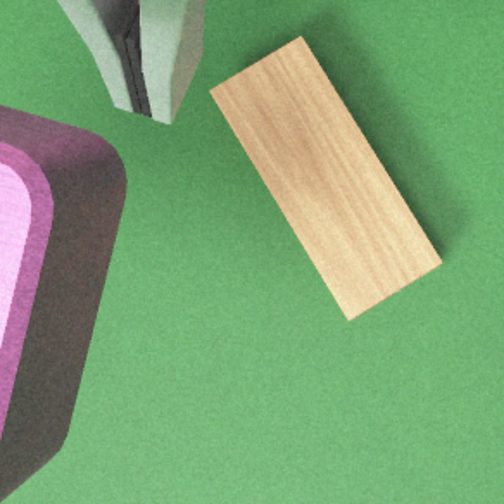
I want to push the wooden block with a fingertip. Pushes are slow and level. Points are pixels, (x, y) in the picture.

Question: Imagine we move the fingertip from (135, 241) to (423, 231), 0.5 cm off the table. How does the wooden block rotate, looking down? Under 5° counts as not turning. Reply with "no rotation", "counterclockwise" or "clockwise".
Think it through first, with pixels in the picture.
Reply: In the picture, it goes mostly right.
The center of mass is at (326, 179).
The push's line passes below the center of mass.
Pushing right, below the center of mass, turns it counterclockwise.
Answer: counterclockwise
